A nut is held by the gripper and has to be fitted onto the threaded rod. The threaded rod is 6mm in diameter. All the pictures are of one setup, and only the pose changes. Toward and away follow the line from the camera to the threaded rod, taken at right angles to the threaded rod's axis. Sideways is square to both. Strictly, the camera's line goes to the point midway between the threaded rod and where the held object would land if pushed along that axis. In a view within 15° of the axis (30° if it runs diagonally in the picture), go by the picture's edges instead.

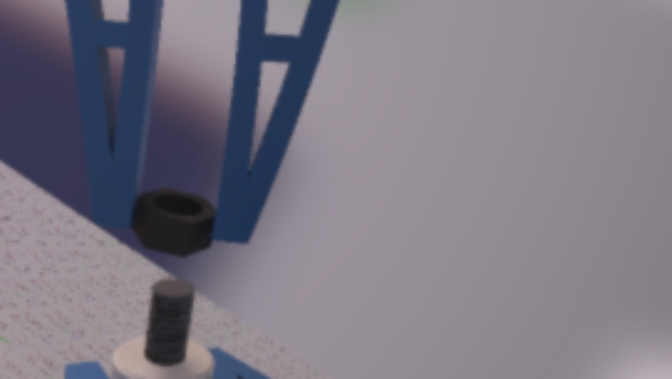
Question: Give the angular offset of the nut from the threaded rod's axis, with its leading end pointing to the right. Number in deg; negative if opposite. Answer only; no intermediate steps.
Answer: -8
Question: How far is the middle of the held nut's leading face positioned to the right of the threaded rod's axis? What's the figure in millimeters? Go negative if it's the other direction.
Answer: -1.3
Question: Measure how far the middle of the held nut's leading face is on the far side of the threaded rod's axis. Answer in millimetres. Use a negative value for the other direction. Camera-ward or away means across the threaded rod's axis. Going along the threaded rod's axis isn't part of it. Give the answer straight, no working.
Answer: +0.9
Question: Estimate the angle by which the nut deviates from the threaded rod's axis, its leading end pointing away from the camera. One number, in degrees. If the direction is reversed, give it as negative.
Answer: +1
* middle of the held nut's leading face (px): x=170, y=239

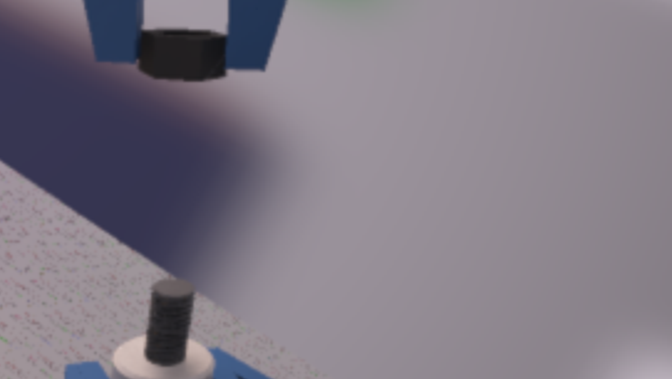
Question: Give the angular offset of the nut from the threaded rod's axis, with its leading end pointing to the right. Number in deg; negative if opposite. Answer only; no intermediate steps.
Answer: -1
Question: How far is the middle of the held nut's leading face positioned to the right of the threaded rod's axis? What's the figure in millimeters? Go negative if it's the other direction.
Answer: -1.5
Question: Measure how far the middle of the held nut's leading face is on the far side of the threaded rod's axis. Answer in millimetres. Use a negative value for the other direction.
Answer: -3.5
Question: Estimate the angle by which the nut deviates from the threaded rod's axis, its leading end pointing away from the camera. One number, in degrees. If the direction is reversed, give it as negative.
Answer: -4
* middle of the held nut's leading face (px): x=181, y=75

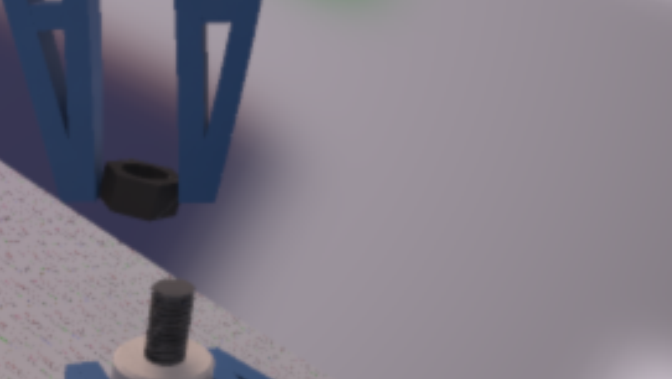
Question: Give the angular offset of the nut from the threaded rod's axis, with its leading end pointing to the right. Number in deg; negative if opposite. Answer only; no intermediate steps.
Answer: -9
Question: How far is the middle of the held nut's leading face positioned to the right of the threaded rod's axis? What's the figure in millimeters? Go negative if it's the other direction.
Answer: -6.2
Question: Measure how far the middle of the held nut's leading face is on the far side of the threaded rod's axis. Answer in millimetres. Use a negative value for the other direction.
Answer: +3.8
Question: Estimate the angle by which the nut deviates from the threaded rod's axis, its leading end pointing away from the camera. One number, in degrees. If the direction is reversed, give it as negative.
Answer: -4
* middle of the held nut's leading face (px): x=136, y=207
